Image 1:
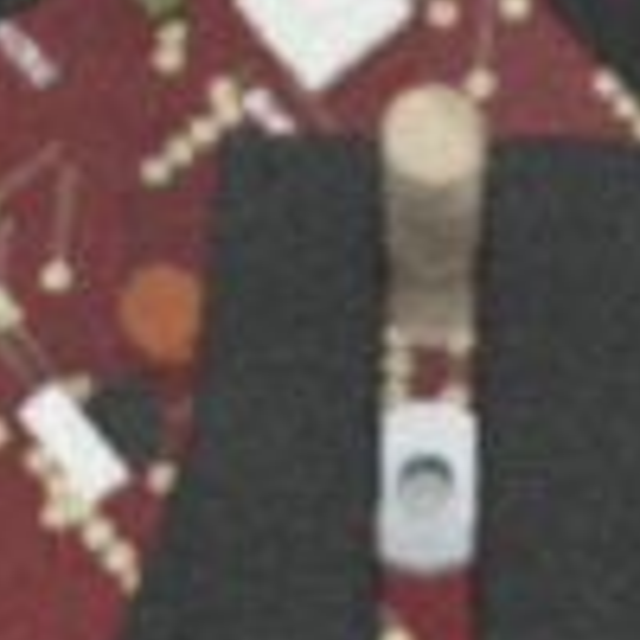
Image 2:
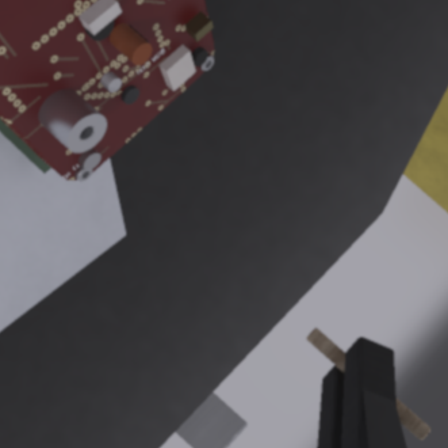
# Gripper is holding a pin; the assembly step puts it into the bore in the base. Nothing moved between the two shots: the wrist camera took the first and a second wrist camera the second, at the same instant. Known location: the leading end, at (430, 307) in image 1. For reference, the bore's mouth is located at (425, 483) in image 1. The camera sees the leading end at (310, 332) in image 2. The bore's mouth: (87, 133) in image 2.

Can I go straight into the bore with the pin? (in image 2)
Yes. It's lined up and straight, so push it straight in.
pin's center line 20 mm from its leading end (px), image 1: (431, 229)
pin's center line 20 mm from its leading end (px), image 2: (370, 385)
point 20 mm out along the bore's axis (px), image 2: (144, 184)
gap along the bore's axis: 78 mm
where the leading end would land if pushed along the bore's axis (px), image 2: (87, 134)
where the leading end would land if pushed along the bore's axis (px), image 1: (427, 483)
